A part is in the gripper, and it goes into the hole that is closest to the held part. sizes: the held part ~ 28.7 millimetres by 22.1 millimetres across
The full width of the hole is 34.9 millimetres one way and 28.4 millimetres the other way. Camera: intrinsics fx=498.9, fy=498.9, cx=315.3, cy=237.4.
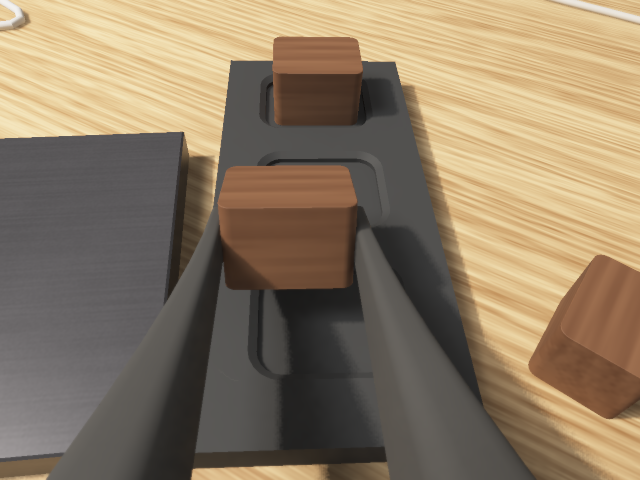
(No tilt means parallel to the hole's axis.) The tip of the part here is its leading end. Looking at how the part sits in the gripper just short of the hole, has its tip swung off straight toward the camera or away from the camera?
Its tip has swung 21° toward the camera.
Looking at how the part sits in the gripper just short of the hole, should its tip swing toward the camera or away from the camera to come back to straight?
Its tip should swing 21° away from the camera.
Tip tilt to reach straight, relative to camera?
21° away from the camera.
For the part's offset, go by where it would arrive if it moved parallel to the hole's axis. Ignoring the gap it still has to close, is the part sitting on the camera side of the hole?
No
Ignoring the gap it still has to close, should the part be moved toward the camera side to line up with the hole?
Yes
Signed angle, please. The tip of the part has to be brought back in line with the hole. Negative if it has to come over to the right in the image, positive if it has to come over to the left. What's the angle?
2°
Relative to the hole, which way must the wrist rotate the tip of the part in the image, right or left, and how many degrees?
Left, 2 degrees
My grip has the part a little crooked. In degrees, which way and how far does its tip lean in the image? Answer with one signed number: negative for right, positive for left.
-2°
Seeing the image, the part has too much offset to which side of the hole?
The left
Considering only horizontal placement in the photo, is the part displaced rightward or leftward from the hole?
It's displaced leftward.
